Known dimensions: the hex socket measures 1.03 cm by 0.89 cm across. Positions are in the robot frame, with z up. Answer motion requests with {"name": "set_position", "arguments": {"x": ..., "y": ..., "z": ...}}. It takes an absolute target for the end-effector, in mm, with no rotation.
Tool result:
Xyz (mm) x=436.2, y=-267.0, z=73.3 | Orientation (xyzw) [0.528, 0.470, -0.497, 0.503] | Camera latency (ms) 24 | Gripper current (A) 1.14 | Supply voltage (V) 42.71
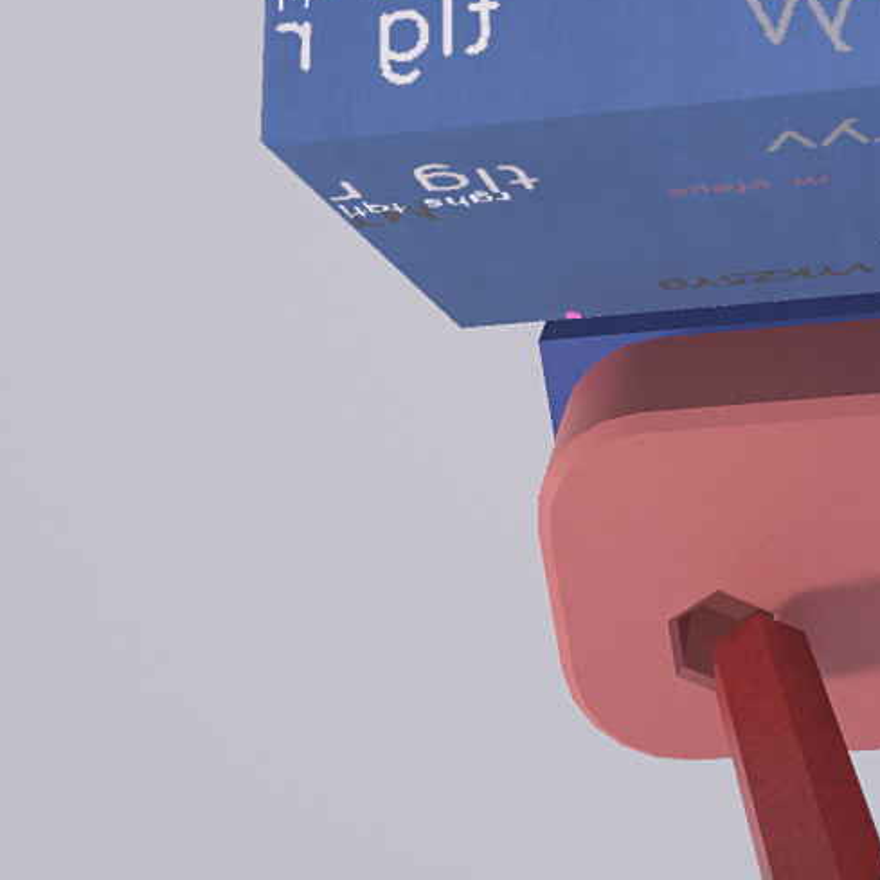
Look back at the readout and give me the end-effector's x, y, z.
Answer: x=436.2, y=-267.0, z=73.3

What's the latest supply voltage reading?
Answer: 42.71 V
